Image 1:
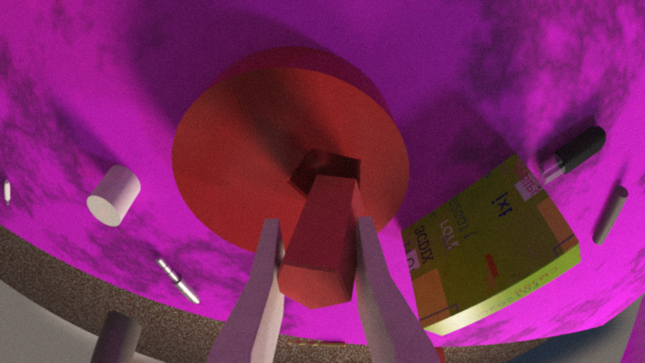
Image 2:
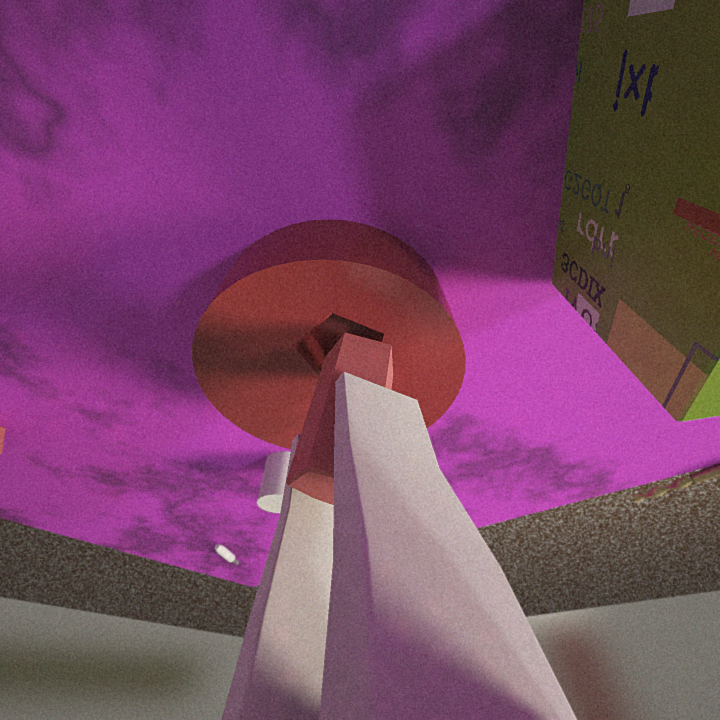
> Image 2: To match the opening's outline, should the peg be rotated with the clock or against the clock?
with
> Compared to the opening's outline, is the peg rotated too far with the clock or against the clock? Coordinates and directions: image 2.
against
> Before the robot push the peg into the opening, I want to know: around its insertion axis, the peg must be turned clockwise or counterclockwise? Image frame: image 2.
Clockwise
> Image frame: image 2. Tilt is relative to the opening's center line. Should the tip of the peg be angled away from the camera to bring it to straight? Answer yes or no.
yes
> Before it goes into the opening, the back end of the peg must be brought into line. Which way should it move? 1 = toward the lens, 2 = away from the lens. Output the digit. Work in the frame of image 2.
1
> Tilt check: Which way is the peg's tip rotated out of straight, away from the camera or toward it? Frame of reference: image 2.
The tip is rotated 7.2° toward the camera.
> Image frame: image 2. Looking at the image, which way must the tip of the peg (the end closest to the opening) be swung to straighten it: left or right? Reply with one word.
left
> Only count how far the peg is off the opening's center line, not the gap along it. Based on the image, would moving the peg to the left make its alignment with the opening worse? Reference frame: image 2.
No
